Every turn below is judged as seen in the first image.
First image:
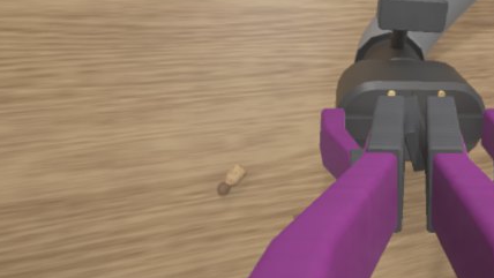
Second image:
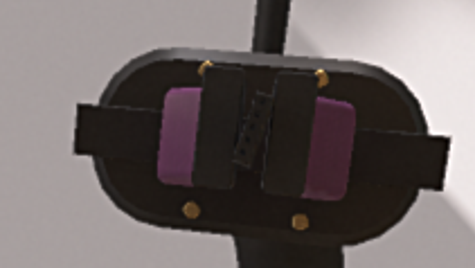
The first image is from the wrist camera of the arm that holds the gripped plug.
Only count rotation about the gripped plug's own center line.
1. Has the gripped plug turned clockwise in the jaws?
no
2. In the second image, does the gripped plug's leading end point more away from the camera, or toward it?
toward
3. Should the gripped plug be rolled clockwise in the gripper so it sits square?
yes
